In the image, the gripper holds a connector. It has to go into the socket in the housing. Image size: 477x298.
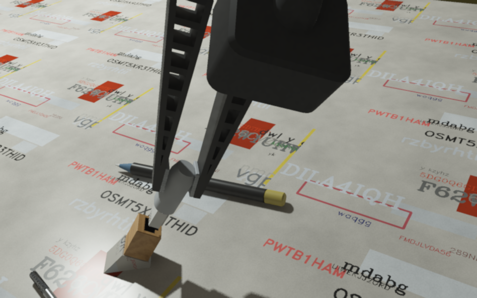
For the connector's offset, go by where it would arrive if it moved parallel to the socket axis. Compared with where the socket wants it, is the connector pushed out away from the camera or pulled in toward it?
Pulled in

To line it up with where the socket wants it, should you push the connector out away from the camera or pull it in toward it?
Push out

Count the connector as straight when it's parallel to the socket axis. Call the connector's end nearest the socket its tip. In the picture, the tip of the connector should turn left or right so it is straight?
right
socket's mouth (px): [149, 225]
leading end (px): [153, 220]
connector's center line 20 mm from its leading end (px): [167, 198]
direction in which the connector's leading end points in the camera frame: [-0.49, 0.73, 0.47]
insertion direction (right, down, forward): [-0.47, 0.76, 0.45]
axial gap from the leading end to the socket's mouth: 6.4 mm
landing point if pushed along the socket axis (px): [149, 227]
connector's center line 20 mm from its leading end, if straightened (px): [167, 197]
